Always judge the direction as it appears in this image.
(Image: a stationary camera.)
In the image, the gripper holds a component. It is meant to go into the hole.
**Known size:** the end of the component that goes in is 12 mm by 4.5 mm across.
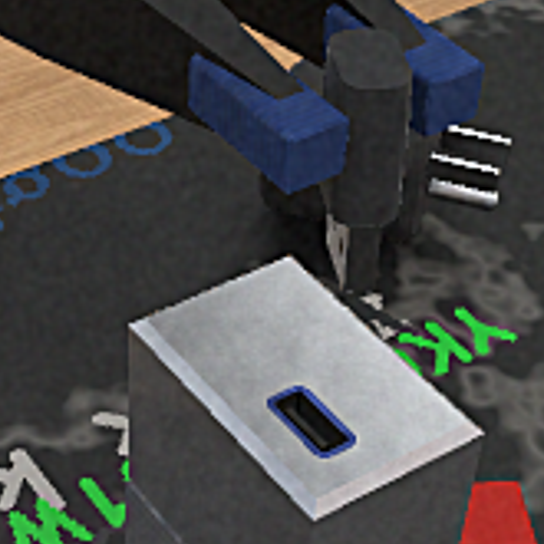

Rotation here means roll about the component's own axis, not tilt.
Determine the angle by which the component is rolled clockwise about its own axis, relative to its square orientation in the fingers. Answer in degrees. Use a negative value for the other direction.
26
